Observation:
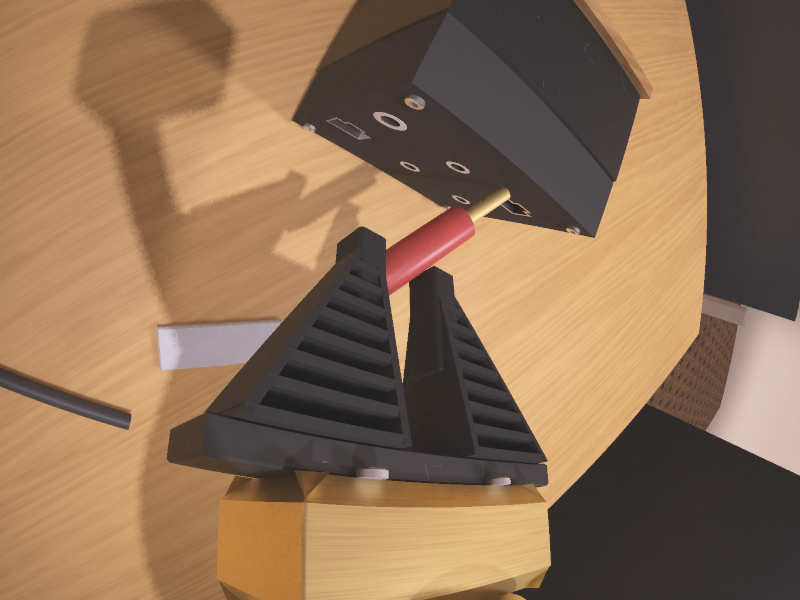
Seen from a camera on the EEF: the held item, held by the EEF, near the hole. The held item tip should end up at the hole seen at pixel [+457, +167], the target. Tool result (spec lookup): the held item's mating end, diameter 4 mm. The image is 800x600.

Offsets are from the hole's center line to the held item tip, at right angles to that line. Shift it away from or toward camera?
Away
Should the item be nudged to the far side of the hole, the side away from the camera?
Yes
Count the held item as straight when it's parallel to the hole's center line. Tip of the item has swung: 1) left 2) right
2
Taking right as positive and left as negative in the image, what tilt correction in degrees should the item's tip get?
-28°
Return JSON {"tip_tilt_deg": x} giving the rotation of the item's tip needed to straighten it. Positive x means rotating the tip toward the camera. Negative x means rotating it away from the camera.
{"tip_tilt_deg": 24}
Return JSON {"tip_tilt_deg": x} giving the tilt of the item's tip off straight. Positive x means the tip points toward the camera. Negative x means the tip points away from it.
{"tip_tilt_deg": -24}
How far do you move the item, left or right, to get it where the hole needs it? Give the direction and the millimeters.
16 mm left
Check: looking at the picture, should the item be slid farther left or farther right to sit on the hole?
Farther left
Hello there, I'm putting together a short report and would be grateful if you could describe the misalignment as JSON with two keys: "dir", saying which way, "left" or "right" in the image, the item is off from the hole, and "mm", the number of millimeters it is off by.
{"dir": "right", "mm": 16}
